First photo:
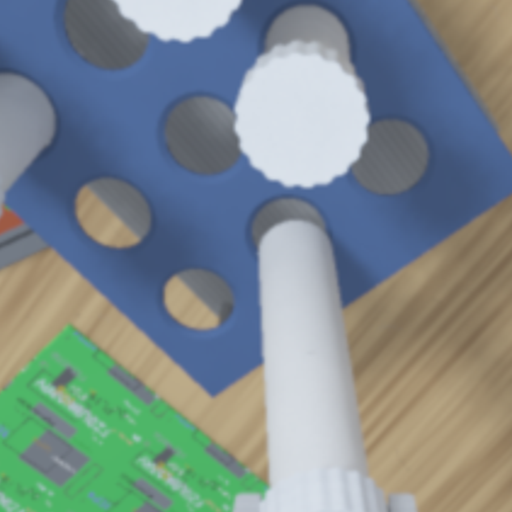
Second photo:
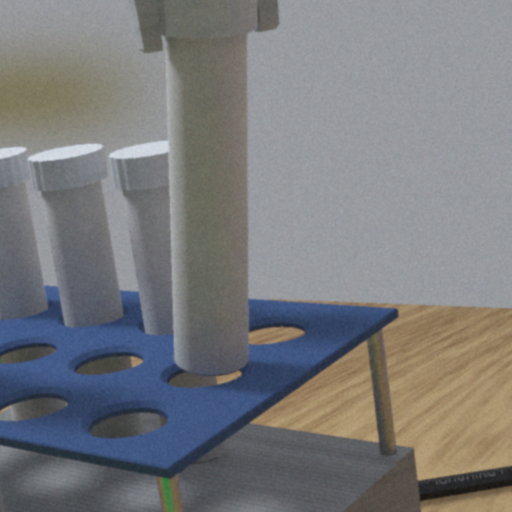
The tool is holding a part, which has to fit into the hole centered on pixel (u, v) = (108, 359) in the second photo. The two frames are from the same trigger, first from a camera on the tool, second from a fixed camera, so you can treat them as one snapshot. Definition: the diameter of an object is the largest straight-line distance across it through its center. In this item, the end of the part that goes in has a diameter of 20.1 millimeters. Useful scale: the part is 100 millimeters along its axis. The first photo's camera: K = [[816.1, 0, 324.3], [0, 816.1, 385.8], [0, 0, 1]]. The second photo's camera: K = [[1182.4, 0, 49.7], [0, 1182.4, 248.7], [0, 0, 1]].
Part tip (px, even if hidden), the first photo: [295, 250]
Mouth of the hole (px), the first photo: [203, 139]
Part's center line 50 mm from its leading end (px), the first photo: [308, 371]
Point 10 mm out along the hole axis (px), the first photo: [198, 152]
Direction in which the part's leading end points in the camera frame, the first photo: [-0.09, -0.68, 0.73]
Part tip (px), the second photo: [211, 361]
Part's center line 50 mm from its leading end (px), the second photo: [208, 186]
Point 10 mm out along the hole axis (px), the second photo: [102, 327]
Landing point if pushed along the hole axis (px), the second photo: [213, 372]
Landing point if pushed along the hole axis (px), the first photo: [295, 245]
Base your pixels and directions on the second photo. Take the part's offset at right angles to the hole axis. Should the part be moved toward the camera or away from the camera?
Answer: away from the camera
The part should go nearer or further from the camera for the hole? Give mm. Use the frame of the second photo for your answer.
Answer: Further, 24 mm.
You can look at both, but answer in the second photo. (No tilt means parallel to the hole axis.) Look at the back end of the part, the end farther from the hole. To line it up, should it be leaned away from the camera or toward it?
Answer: Away
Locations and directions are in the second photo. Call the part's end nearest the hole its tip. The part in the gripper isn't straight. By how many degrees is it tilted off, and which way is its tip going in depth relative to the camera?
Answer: 7°, tip away from the camera
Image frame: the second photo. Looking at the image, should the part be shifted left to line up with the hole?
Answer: Yes
